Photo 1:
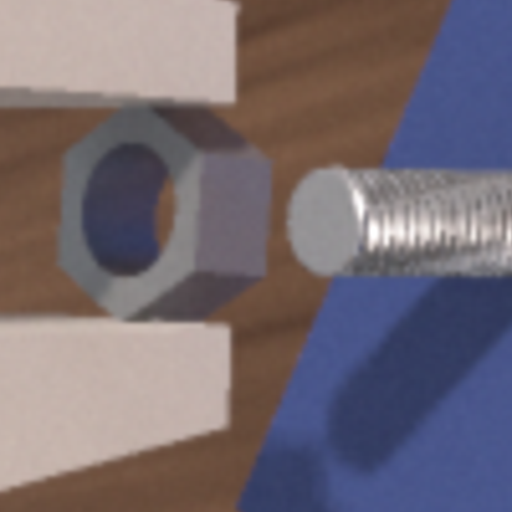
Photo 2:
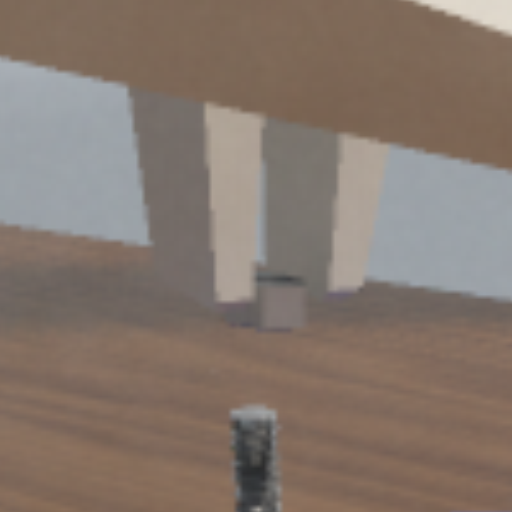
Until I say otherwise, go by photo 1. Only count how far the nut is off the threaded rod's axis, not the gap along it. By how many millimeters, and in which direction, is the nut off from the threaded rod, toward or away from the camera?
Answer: 4 mm toward the camera
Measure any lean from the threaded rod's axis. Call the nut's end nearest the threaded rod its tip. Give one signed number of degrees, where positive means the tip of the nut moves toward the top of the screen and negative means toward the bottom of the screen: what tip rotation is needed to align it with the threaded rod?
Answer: 4
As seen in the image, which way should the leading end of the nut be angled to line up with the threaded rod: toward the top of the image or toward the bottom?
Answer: top
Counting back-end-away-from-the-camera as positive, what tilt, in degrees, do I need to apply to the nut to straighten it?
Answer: 3 degrees
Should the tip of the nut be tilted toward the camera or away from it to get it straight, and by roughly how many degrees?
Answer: Toward the camera, 3°
